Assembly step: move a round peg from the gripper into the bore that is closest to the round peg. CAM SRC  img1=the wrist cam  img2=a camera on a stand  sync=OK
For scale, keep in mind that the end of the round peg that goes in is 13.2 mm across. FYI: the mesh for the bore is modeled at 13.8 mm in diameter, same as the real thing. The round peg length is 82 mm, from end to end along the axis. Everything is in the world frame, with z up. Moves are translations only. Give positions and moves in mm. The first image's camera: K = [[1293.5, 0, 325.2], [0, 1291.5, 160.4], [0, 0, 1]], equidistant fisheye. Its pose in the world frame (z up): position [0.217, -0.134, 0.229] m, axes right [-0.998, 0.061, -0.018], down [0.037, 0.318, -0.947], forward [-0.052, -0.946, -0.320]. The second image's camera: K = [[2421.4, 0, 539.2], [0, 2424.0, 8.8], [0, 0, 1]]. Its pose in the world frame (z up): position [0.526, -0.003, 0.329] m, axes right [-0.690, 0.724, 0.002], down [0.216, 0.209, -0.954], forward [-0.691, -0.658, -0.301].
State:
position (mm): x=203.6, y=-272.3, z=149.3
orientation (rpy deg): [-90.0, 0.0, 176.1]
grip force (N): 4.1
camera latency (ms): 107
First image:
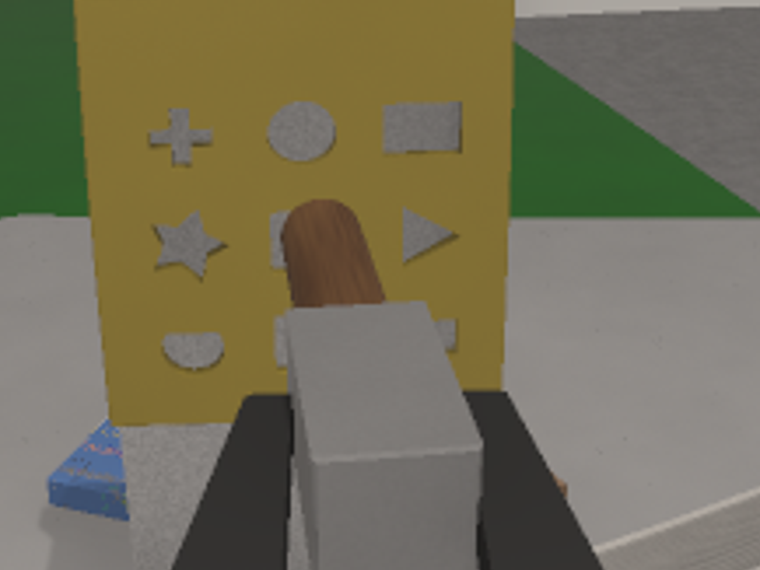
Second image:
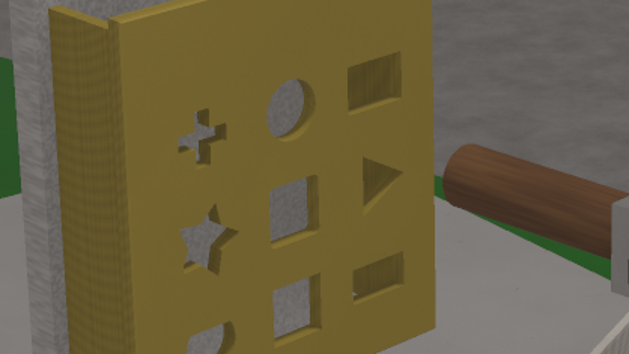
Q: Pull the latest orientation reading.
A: [-90.0, 0.0, 176.1]
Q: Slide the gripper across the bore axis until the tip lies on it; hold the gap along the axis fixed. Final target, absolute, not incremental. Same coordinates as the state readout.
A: x=204.4, y=-272.3, z=150.3
